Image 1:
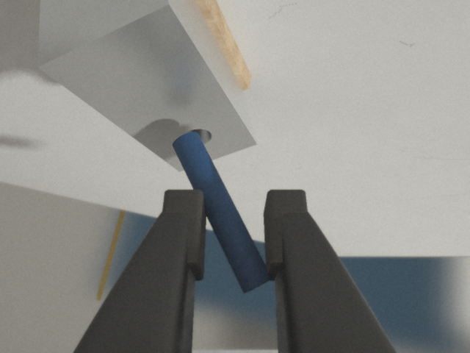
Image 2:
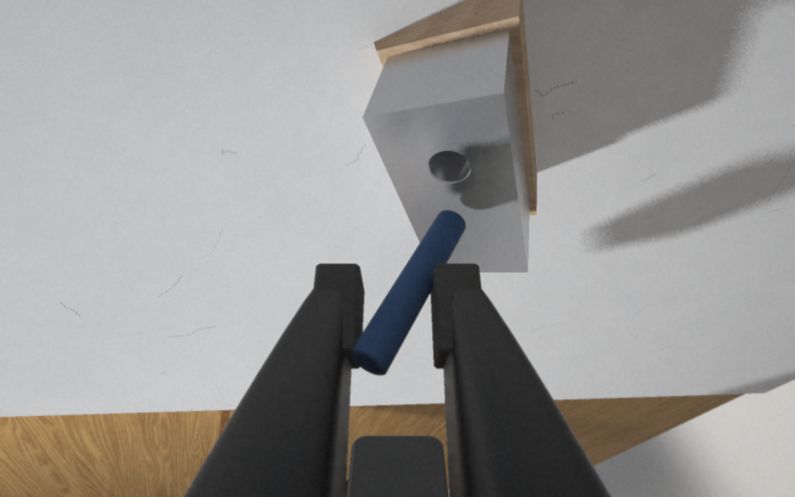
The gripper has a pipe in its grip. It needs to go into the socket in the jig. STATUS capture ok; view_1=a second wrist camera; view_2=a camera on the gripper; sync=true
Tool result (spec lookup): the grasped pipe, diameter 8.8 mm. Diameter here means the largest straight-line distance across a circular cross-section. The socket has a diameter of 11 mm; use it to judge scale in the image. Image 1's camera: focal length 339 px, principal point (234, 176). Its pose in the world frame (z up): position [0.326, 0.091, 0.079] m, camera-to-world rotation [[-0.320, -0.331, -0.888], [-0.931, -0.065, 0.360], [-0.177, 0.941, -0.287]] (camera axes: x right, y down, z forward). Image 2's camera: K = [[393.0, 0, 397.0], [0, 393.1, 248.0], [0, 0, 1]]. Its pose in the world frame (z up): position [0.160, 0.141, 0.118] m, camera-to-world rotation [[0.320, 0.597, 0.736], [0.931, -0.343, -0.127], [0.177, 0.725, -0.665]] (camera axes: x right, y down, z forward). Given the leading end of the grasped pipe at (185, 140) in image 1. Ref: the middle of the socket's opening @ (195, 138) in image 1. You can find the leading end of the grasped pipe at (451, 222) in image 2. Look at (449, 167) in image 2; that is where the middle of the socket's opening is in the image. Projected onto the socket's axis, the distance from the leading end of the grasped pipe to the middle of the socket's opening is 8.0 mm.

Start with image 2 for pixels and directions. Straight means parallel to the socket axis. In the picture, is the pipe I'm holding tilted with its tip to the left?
No

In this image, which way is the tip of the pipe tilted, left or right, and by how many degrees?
Right, 15 degrees

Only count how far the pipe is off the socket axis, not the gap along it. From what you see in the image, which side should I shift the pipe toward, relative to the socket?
The left

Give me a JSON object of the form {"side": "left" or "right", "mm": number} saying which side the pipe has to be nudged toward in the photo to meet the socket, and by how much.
{"side": "left", "mm": 3.2}

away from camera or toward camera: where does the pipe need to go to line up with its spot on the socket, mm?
toward camera, 12.9 mm

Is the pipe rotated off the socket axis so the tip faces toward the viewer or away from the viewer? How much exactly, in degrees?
Away, 7 deg

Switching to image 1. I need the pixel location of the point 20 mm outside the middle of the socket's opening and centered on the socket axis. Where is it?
(205, 190)

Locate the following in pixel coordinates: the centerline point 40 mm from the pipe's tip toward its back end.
(245, 260)

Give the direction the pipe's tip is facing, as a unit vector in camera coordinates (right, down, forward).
[-0.45, -0.85, 0.26]

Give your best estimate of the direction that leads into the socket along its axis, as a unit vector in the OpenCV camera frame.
[-0.21, -0.89, 0.41]

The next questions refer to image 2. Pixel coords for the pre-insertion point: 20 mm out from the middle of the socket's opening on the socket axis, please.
(438, 225)

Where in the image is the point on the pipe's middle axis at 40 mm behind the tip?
(384, 334)

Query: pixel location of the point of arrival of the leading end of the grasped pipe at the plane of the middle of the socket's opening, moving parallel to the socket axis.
(454, 201)

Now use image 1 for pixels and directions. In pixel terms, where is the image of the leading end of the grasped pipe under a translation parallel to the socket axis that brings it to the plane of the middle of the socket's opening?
(182, 119)
